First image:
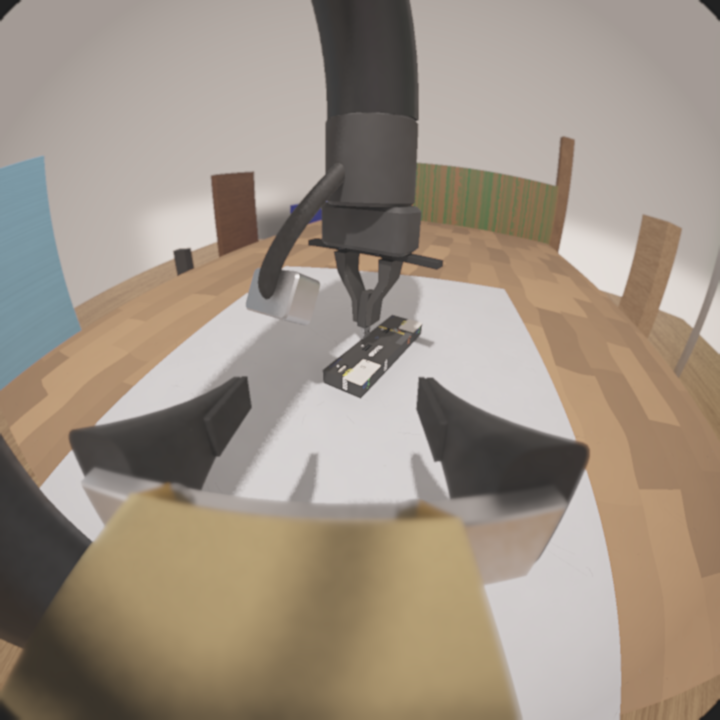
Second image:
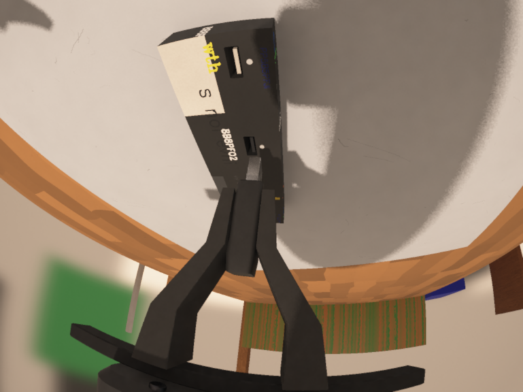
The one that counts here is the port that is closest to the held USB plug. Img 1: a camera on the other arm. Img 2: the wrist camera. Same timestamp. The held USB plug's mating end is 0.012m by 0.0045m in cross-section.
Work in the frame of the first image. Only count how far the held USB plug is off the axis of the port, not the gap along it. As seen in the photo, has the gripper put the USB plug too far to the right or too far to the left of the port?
It has put it too far to the left.

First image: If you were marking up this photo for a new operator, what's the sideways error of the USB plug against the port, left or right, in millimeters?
Left, 3 mm

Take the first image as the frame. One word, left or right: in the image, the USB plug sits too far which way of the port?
left

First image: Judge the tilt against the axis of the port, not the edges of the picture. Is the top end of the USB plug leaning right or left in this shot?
Right.

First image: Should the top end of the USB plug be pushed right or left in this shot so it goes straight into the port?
Left.

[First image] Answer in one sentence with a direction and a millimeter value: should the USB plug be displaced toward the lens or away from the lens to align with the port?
It should be displaced 2 mm toward the lens.

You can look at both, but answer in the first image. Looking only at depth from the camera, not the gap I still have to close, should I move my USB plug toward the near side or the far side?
Toward the near side.

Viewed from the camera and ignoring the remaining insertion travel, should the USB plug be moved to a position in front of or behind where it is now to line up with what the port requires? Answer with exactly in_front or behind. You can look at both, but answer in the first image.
in_front

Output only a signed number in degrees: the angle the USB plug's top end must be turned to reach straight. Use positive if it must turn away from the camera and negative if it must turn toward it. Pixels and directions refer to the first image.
-5

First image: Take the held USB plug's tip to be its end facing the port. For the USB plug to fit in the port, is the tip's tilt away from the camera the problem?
No

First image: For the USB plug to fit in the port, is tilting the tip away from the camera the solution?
Yes
